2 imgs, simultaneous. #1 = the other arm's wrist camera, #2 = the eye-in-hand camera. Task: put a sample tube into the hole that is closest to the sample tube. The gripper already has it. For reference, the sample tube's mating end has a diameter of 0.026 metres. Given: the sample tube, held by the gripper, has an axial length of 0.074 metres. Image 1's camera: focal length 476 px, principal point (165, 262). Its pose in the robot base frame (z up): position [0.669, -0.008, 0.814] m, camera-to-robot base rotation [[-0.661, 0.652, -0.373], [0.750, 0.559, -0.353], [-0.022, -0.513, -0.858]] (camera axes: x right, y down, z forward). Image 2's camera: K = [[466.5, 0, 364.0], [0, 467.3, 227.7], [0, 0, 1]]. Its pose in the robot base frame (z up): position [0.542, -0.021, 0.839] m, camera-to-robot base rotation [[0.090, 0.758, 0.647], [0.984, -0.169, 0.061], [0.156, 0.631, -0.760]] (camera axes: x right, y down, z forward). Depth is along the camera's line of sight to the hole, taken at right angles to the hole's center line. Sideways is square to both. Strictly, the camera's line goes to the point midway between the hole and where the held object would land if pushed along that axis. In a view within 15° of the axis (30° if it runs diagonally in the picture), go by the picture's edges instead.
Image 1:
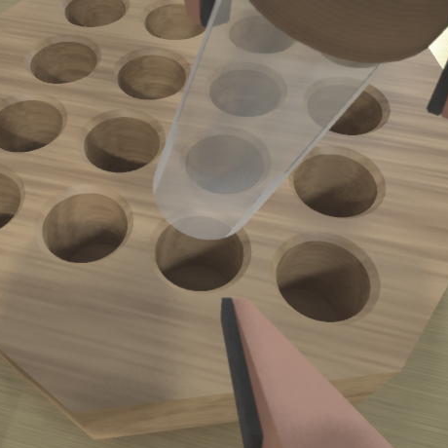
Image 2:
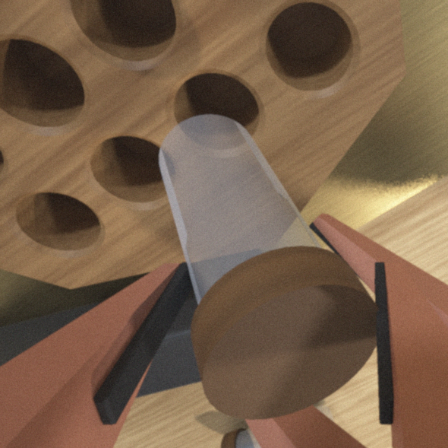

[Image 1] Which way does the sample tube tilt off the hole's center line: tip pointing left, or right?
Left

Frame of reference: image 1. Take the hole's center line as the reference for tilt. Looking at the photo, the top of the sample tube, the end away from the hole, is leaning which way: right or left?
right

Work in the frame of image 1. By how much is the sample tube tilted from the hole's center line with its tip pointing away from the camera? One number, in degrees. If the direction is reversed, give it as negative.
11

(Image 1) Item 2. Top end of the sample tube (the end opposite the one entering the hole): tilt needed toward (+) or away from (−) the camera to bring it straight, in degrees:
-11°

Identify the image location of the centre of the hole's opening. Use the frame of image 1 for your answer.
(199, 248)

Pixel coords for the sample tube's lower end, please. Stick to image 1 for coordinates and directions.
(203, 192)

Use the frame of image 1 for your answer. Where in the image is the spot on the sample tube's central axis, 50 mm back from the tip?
(291, 43)

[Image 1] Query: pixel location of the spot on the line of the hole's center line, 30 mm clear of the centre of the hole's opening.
(204, 181)

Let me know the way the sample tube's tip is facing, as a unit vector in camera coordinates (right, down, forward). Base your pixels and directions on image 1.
[-0.20, 0.32, 0.93]

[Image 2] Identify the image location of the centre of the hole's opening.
(216, 116)

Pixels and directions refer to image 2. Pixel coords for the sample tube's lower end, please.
(208, 157)

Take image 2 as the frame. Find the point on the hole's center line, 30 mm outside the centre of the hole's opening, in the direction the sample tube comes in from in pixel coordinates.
(207, 165)

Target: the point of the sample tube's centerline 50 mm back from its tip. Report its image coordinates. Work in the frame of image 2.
(259, 269)

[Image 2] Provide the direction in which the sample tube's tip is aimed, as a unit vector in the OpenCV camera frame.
[-0.44, -0.56, 0.70]

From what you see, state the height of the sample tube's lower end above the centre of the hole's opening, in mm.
25.6 mm

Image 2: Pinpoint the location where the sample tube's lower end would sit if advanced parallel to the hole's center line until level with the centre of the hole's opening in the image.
(216, 116)

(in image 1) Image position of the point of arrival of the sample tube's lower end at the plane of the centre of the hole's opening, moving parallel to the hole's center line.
(199, 248)
